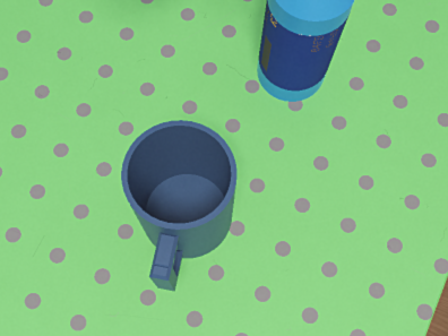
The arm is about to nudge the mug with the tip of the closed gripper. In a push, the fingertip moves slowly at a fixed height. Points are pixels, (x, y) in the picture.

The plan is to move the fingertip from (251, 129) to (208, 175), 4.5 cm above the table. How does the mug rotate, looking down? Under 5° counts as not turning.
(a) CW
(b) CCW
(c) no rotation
c
